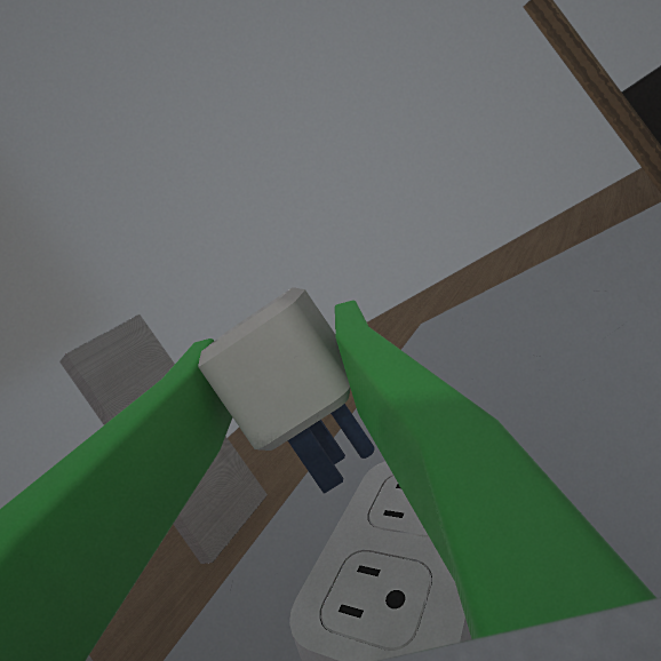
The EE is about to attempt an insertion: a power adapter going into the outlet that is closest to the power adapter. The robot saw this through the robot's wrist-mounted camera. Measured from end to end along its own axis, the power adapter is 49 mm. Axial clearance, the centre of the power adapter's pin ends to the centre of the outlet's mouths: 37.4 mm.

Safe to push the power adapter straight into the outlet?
Not yet. Tilt the power adapter's rear end 17° right and 12° to the near side, pivoting on its tip. Turn it 28° clockwise, as seen from its rear end. Shift the power adapter 3.9 mm left and 5.2 mm to the near side. Then slide it straight in.
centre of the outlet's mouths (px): (376, 594)
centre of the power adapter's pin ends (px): (350, 464)
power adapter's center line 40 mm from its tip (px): (269, 345)
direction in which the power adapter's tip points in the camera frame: [0.56, 0.83, 0.01]
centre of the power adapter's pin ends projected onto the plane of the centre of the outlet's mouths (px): (384, 573)
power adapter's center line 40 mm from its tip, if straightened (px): (310, 333)
